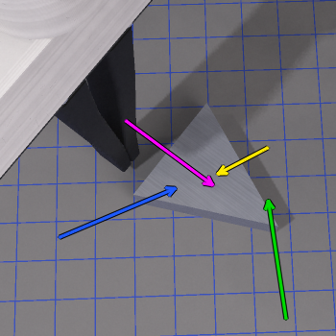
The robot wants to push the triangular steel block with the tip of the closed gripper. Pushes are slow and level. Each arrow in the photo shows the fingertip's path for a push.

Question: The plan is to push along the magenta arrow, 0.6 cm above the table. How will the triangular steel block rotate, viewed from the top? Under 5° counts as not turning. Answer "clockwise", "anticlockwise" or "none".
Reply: none
